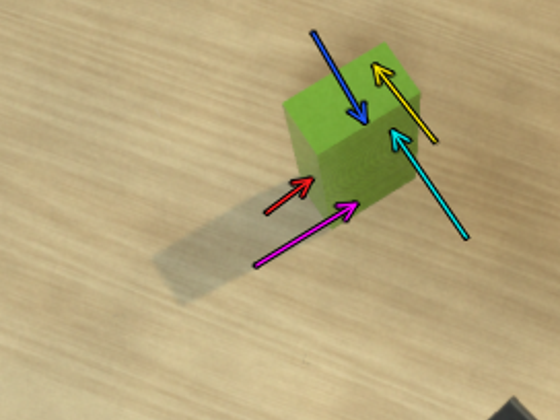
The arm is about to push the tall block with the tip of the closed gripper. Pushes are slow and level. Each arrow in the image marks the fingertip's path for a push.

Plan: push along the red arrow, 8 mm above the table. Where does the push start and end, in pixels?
From (266, 212) to (310, 179)

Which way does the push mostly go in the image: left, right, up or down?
right

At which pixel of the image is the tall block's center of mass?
(355, 144)

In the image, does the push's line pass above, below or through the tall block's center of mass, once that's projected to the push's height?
Above it

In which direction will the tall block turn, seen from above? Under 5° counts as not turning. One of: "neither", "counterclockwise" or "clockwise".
clockwise
